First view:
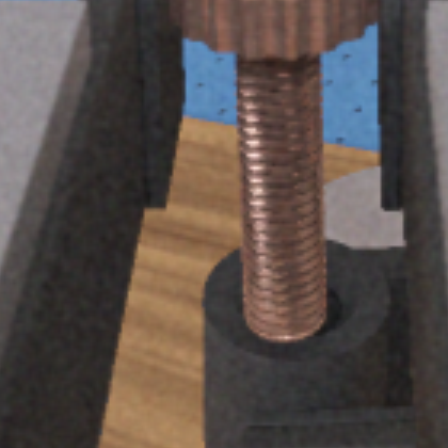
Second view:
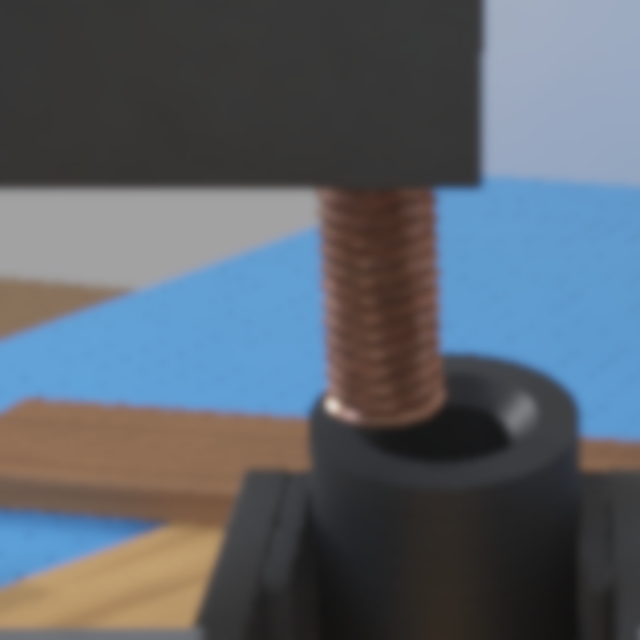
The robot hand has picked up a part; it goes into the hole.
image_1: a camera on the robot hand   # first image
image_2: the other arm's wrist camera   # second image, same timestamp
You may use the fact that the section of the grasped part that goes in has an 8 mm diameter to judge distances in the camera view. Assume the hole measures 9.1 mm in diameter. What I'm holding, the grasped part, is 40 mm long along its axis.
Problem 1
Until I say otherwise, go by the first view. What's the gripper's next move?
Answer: Shift the part 1.0 mm to the right and 3.9 mm further from the camera. Then push it straight in.
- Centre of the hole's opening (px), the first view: [296, 294]
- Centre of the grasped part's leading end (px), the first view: [285, 315]
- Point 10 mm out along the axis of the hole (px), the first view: [297, 210]
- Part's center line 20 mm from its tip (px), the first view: [280, 139]
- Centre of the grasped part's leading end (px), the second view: [385, 401]
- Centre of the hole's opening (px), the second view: [444, 415]
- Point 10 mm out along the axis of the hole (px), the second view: [441, 282]
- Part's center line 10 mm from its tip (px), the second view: [380, 264]
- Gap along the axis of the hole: 0.8 mm
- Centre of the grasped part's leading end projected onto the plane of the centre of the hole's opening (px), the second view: [385, 411]
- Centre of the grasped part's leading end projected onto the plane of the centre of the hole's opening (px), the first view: [285, 321]
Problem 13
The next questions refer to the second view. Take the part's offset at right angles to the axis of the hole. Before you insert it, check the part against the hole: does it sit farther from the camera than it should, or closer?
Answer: Farther
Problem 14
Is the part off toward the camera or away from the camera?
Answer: away from the camera
